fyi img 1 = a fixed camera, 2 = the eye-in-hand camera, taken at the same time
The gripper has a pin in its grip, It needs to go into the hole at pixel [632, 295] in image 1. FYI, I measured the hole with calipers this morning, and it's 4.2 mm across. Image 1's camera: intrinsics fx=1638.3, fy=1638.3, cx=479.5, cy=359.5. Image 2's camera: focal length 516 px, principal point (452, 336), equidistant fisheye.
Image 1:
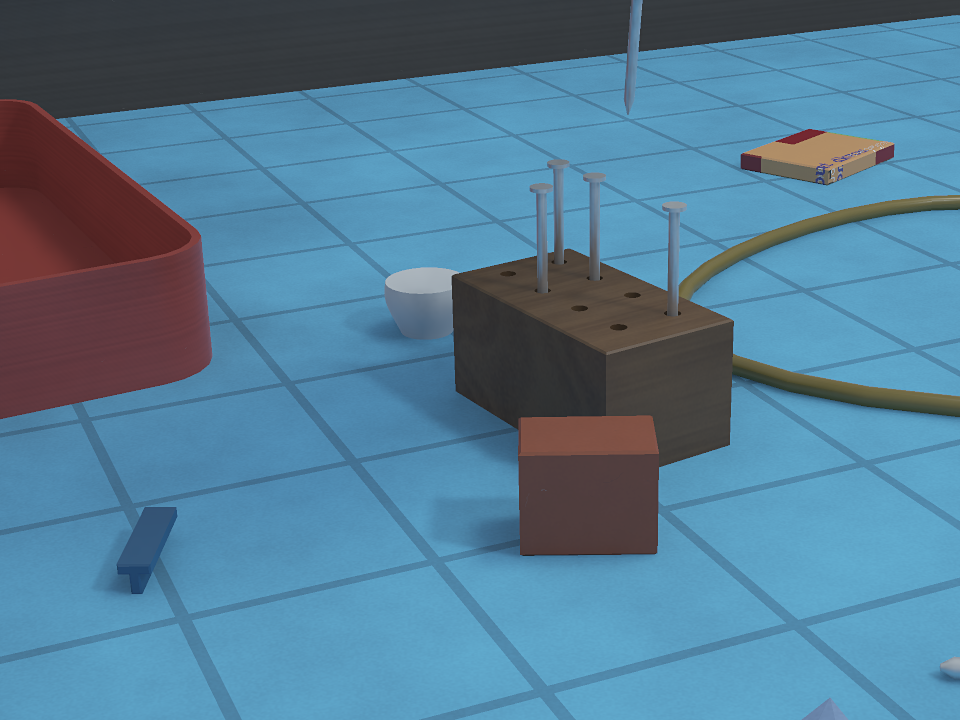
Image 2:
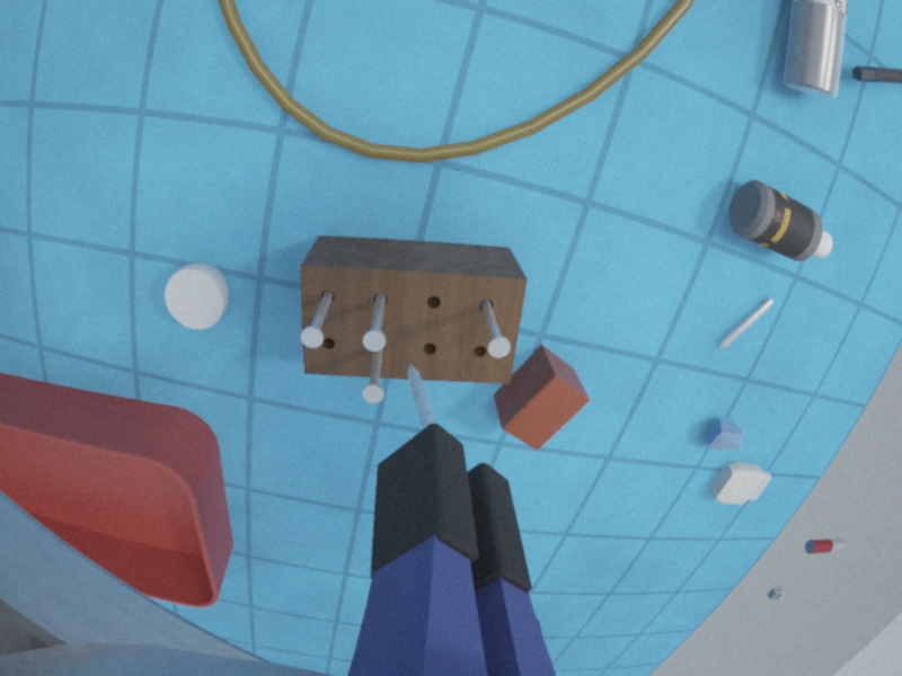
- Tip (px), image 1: (627, 114)
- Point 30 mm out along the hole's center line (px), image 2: (437, 350)
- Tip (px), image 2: (410, 364)
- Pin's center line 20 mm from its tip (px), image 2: (427, 421)
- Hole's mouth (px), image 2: (433, 302)
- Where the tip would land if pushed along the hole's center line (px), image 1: (626, 284)
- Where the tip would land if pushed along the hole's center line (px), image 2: (411, 290)

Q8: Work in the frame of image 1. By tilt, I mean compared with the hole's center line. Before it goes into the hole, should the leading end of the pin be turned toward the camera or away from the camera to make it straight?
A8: toward

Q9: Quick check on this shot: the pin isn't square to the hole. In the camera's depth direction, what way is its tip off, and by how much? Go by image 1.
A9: Away from the camera, 9°

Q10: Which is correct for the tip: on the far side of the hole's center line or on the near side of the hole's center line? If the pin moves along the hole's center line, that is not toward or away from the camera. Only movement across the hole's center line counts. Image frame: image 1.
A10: Far side

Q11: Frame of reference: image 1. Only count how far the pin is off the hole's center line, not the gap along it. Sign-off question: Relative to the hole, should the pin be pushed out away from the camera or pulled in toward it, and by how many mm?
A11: In toward the camera, 8 mm
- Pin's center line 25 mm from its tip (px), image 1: (635, 15)

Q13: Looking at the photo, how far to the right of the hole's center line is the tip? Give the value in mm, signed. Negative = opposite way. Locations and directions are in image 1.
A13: -1

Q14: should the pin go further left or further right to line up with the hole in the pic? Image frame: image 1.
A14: further right

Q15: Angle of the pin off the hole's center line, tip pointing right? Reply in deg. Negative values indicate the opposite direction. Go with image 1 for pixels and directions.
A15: -4

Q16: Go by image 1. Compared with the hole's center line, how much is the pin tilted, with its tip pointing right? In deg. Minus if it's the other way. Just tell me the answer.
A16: -4
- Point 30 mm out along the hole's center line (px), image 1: (633, 178)

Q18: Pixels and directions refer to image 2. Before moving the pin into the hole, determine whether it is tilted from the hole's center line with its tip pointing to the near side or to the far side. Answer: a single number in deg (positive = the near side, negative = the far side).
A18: 3

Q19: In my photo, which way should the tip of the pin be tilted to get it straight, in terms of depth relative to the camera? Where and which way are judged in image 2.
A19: Away from the camera
